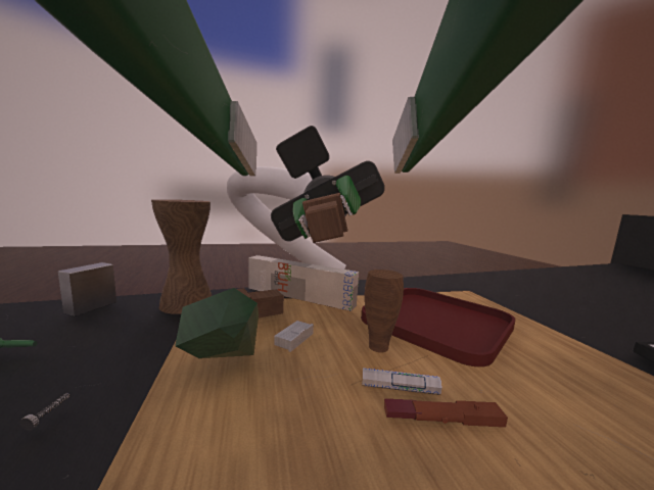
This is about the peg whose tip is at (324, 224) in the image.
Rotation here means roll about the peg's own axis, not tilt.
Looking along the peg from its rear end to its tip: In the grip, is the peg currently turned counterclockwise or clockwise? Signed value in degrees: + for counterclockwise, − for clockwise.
+14
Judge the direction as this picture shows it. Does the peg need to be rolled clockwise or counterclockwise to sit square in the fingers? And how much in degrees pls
Counterclockwise, 14 deg
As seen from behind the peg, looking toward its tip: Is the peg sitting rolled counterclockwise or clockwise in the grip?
Counterclockwise
